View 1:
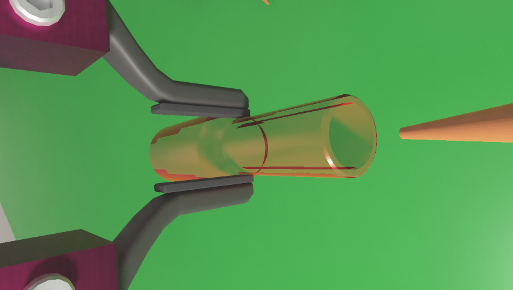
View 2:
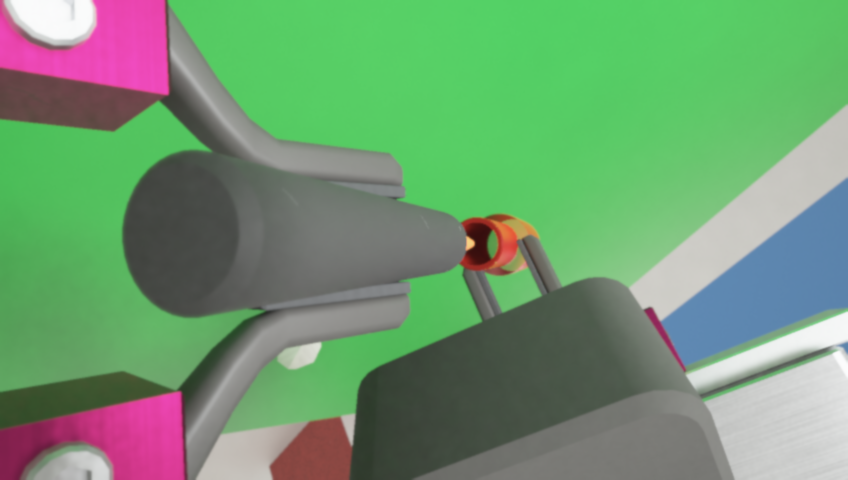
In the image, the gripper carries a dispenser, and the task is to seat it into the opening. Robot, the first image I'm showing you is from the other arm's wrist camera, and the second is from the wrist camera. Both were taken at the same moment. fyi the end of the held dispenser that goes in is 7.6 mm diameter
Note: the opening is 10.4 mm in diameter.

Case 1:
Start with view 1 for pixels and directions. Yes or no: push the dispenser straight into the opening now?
Yes. It's lined up and straight, so guide it straight in.
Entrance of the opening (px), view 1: (352, 135)
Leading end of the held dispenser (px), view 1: (402, 133)
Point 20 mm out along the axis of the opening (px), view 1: (508, 120)
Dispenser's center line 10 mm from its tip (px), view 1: (489, 125)
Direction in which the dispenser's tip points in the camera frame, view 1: [-0.57, 0.06, 0.82]
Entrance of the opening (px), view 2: (476, 243)
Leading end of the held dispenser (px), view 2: (470, 243)
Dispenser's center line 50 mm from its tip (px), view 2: (397, 241)
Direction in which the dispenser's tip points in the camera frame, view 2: [0.28, 0.01, 0.96]
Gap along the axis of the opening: 8.3 mm
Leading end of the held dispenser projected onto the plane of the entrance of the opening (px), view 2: (477, 243)
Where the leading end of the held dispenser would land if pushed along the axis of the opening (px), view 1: (352, 137)
